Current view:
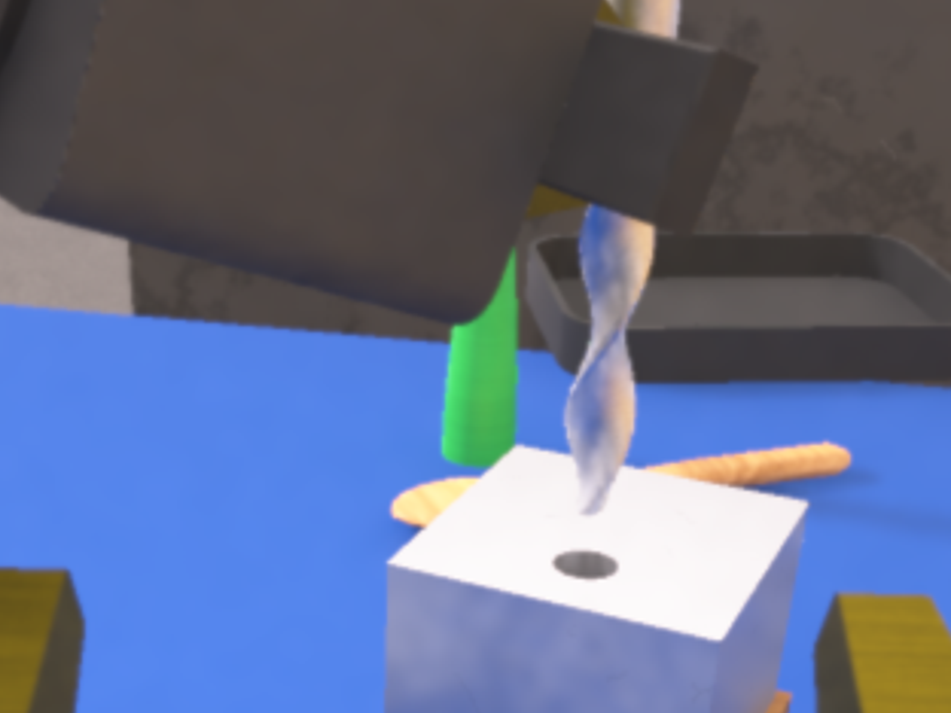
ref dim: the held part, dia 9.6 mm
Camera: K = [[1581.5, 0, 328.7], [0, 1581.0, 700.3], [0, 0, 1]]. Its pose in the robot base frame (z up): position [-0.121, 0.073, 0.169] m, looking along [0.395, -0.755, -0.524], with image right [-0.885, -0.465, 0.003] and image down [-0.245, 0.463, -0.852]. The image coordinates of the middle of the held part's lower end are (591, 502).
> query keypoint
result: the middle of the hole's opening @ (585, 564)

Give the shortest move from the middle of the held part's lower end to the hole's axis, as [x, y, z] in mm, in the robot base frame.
[0.8, -2.5, 0.0]
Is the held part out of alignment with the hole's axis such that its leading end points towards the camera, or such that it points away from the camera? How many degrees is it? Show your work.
Leading end at (591, 502)
30 mm back along its center line: (611, 296)
If it were straight, that would be at (611, 296)
The difference has a component of 0.2 px away from the camera
At about 2.26 px/mm, that's 0.2 / 2.26 = 0.1 mm
Its back end leans asin(0.1 / 30) = 0° that way
So: 0 deg
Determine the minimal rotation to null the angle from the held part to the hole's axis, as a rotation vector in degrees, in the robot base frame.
[0, 0, 0]
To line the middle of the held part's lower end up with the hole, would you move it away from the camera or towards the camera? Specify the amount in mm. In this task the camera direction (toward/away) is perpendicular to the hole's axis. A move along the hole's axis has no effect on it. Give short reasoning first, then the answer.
Leading end at (591, 502), hole at (585, 564)
Gap along the axis ≈ 11.1 mm
Pushed straight in, it lands at (584, 572)
Its miss has a component of 7.8 px towards the camera
Scale that way ≈ 3.02 px/mm
Offset = 7.8 / 3.02 = 2.6 mm
So: 2.6 mm away
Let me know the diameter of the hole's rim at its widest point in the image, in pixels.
68
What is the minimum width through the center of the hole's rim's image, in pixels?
30
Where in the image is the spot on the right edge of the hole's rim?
(619, 567)
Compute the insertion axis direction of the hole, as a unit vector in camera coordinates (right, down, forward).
[0.00, 0.85, 0.52]
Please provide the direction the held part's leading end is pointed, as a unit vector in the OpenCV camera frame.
[0.00, 0.85, 0.52]
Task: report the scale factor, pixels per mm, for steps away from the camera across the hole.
3.0
